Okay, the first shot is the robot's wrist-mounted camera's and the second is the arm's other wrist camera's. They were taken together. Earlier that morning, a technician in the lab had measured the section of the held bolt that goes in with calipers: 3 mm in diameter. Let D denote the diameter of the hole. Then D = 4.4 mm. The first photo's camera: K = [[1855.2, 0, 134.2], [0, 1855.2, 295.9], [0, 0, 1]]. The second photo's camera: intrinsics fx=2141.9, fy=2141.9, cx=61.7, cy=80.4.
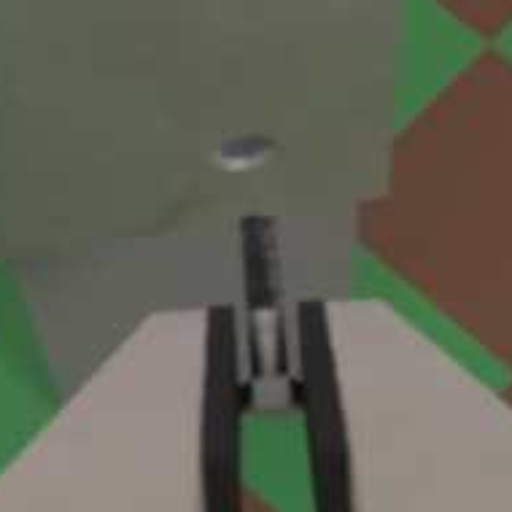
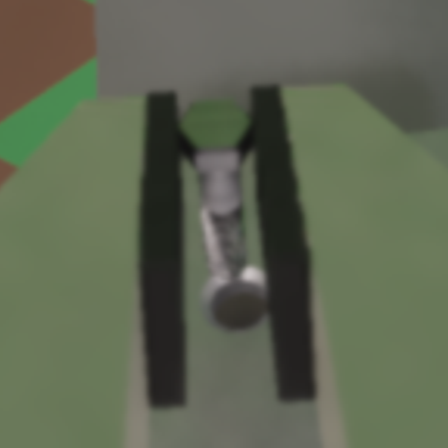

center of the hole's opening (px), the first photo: [245, 153]
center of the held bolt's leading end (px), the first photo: [257, 218]
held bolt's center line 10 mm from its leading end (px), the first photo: [266, 338]
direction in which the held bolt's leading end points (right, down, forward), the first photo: [-0.05, -0.95, 0.32]
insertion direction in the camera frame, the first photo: [-0.14, -0.91, 0.38]
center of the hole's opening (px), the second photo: [238, 299]
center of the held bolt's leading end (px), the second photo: [226, 266]
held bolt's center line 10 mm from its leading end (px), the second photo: [219, 179]
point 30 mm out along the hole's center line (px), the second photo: [171, 54]
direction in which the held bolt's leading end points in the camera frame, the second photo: [0.11, 0.65, 0.75]
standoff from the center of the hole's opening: 6 mm
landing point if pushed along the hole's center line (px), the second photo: [239, 311]
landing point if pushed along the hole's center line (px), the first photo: [244, 147]
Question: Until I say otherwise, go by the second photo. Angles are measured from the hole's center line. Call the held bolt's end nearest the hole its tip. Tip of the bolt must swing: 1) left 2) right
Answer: 2
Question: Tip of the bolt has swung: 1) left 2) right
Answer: 1
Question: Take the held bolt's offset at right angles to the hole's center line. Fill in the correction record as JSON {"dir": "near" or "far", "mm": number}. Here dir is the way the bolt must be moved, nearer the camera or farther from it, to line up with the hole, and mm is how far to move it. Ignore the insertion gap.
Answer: {"dir": "far", "mm": 1}
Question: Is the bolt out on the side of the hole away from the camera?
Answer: No
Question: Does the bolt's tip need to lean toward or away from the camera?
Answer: It needs to lean away from the camera.
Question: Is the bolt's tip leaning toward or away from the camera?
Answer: It's leaning toward the camera.
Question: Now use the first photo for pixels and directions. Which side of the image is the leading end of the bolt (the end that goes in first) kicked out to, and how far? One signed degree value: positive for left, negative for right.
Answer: -6°
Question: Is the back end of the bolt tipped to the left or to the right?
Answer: left
